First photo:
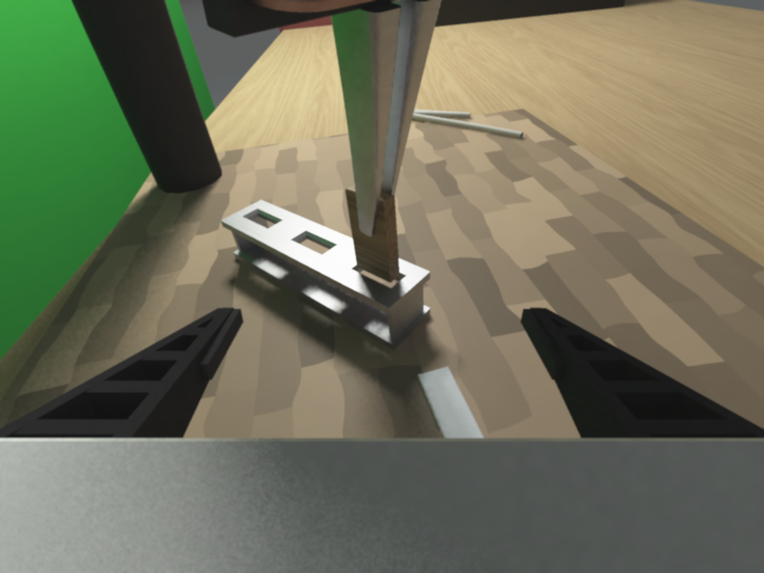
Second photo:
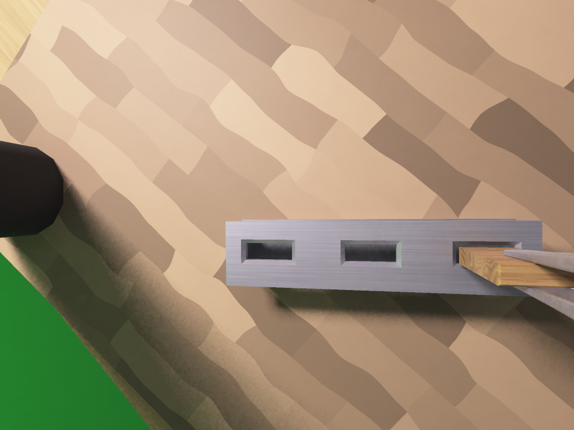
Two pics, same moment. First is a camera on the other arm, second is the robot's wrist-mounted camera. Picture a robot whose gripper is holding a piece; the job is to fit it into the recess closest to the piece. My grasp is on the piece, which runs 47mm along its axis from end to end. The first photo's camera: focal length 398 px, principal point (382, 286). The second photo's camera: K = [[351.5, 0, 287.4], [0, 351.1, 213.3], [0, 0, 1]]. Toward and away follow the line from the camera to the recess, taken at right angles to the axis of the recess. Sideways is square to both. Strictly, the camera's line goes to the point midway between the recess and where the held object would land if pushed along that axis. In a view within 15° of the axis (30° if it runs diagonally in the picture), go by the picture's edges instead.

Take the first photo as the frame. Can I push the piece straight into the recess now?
Yes. It's lined up and straight, so guide it straight in.

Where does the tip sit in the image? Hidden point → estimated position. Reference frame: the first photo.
(378, 271)

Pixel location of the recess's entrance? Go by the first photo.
(378, 272)

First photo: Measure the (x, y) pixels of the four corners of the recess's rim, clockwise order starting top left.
(355, 268), (366, 260), (401, 276), (390, 285)

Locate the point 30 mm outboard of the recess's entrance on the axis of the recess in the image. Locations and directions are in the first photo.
(372, 223)

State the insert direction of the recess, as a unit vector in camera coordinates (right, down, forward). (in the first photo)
[0.08, 0.76, 0.65]

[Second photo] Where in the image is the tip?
(486, 255)

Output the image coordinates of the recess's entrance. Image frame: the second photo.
(486, 255)

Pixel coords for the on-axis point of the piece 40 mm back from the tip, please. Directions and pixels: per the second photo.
(528, 271)

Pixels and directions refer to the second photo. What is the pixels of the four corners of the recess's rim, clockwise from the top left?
(457, 245), (516, 246), (516, 265), (457, 264)

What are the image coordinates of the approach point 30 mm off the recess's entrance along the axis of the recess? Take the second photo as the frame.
(515, 266)

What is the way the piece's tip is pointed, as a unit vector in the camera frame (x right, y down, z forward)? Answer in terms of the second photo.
[0.20, -0.02, 0.98]

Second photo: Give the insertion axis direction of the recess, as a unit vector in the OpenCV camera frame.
[0.20, -0.02, 0.98]

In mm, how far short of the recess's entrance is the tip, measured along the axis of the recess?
0 mm

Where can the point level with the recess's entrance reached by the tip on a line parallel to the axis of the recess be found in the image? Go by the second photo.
(486, 255)

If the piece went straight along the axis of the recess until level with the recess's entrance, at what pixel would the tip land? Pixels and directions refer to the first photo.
(378, 272)
